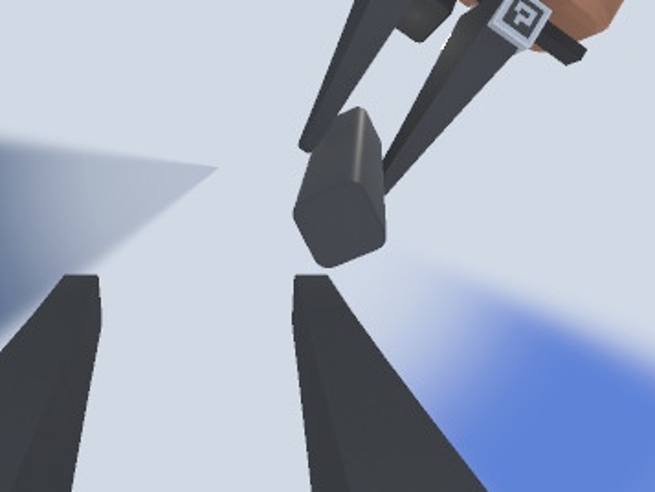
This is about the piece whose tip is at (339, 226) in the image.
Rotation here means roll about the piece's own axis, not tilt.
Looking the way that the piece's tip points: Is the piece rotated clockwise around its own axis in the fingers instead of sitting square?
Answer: no

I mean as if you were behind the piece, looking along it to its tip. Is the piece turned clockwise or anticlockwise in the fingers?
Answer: anticlockwise

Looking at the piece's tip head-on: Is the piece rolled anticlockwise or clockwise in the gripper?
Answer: clockwise

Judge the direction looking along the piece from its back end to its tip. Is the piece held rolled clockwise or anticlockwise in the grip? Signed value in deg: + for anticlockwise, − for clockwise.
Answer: 28.4
